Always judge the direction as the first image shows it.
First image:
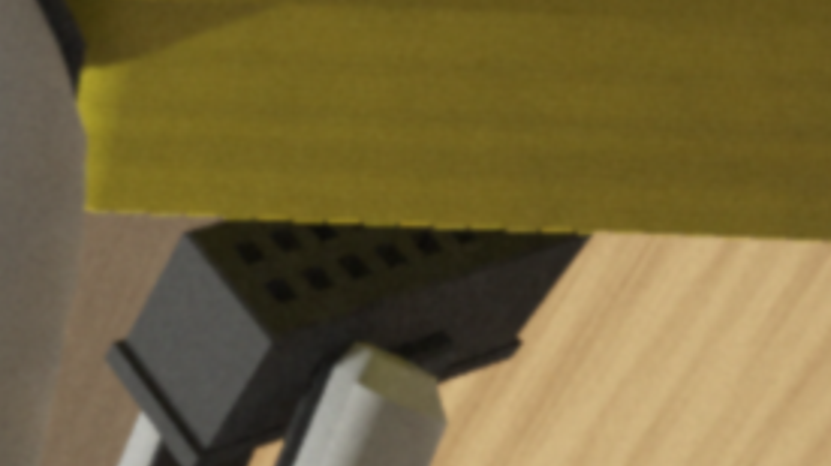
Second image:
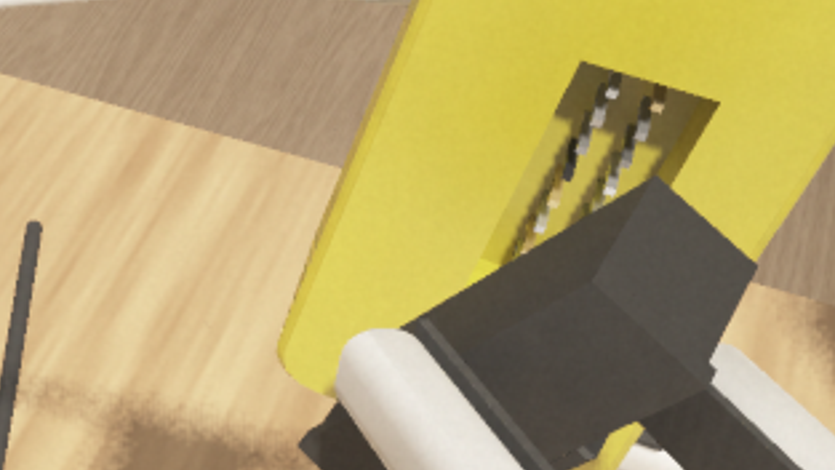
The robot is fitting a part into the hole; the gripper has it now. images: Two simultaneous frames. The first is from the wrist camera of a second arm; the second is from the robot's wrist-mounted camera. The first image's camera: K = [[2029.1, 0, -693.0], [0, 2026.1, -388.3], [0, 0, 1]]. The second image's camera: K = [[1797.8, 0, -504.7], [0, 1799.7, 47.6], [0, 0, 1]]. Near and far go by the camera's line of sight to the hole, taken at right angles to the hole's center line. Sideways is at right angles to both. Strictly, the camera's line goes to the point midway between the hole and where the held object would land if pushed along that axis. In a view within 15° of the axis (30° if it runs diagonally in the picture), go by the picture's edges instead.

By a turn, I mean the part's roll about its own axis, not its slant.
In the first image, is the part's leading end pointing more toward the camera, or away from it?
toward

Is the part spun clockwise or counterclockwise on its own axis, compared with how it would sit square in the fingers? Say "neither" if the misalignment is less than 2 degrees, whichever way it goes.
counterclockwise
